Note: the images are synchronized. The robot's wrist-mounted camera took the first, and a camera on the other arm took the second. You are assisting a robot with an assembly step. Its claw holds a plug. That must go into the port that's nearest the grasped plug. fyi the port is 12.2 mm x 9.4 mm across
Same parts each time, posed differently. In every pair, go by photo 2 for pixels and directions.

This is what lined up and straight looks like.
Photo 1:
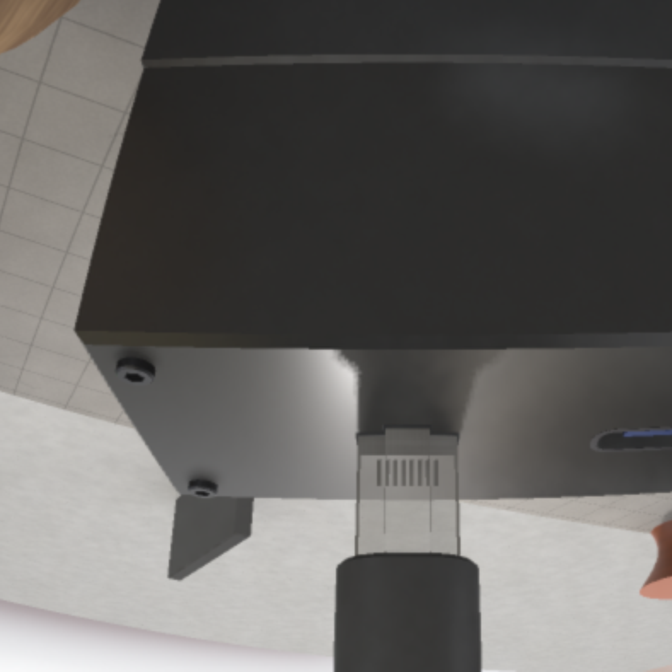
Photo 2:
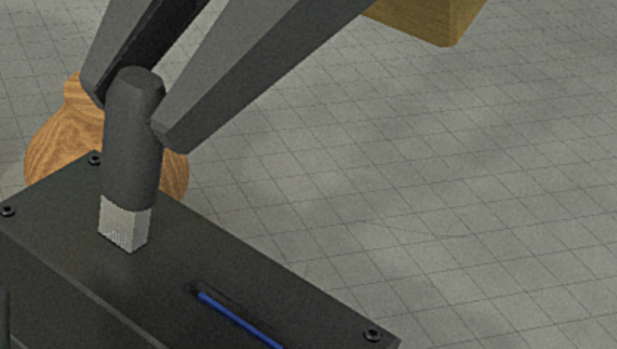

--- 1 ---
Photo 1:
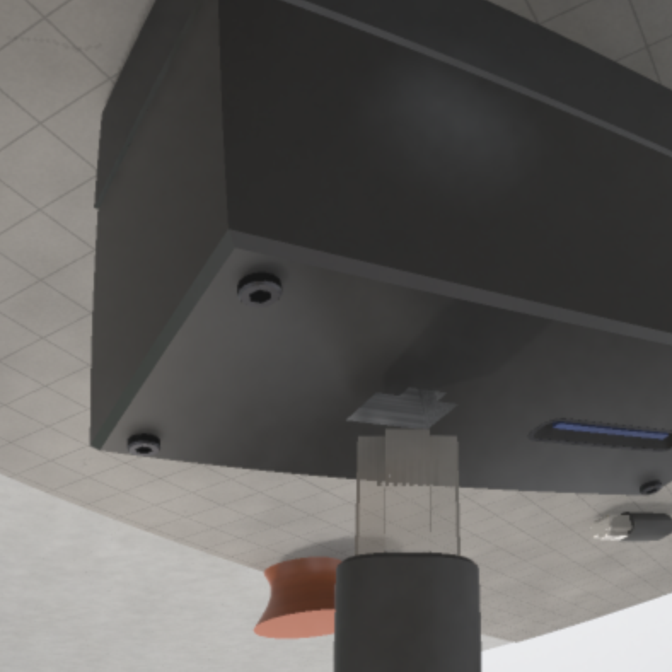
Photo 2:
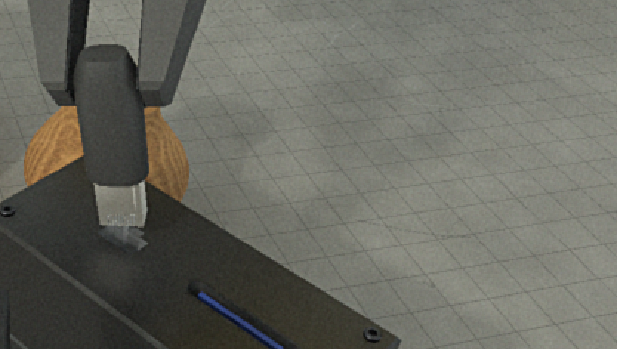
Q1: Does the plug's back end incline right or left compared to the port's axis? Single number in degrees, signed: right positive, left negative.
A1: -10
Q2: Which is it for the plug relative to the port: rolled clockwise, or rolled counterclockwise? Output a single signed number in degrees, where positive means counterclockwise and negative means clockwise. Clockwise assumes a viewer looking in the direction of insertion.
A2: 33
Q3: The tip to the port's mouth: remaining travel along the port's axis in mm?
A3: 5.4 mm
